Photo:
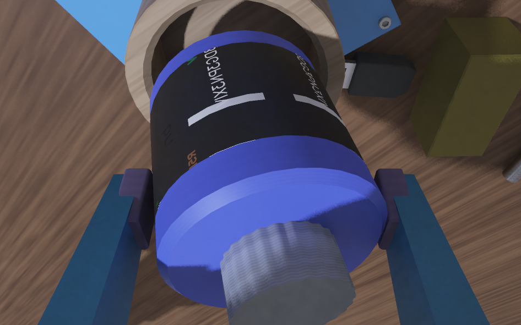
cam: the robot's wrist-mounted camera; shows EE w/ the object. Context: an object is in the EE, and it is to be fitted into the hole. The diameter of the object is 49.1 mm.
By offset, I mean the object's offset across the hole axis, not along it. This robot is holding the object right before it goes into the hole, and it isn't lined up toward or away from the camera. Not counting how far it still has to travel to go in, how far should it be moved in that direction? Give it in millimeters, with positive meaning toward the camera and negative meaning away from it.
+2.9 mm
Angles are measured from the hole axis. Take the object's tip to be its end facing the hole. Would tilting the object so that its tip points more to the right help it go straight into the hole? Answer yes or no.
yes
